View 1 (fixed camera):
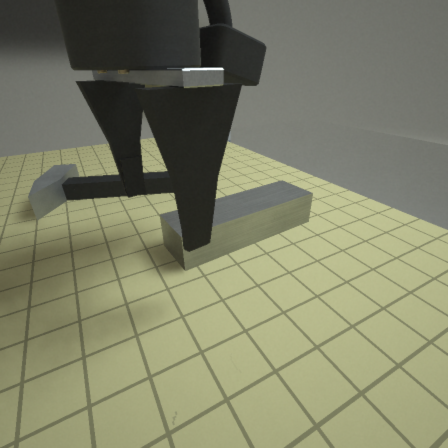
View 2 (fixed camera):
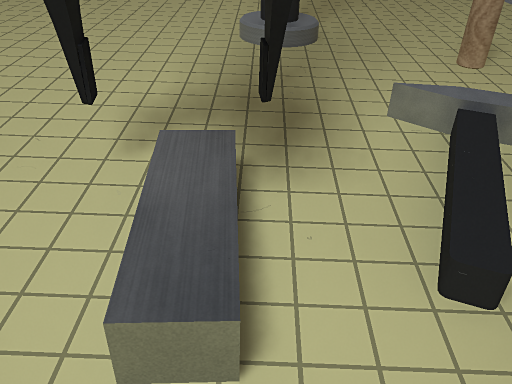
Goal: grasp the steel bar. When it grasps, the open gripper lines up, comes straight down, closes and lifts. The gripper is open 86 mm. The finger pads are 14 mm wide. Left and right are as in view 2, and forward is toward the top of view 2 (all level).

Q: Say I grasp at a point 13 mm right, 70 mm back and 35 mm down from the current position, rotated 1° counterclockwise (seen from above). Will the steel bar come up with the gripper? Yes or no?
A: Yes
